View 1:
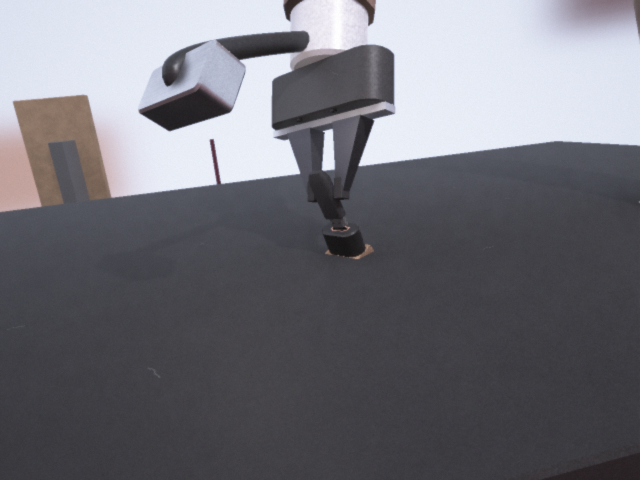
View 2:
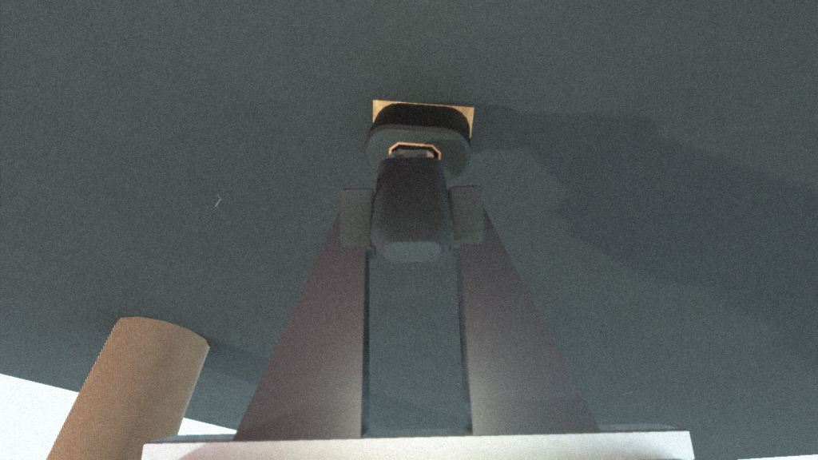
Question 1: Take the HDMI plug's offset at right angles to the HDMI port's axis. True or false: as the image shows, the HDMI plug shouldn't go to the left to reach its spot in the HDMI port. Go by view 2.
True

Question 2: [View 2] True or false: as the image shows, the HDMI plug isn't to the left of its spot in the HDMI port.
False

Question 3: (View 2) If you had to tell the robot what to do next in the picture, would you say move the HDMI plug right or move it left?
I'd say move it right.

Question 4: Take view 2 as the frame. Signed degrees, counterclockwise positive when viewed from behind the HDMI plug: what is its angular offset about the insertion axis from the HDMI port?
+4

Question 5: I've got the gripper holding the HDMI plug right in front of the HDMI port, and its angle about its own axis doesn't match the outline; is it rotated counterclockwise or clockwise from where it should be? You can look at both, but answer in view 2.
It's rotated 4° counterclockwise from where it should be.

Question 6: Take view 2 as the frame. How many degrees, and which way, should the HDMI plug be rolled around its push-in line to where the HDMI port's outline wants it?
4° clockwise.

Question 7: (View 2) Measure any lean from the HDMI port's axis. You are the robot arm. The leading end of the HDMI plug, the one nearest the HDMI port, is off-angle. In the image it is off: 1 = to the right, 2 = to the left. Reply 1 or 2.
2

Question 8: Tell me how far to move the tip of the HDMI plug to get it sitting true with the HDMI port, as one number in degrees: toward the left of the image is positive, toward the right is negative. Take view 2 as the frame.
-6°
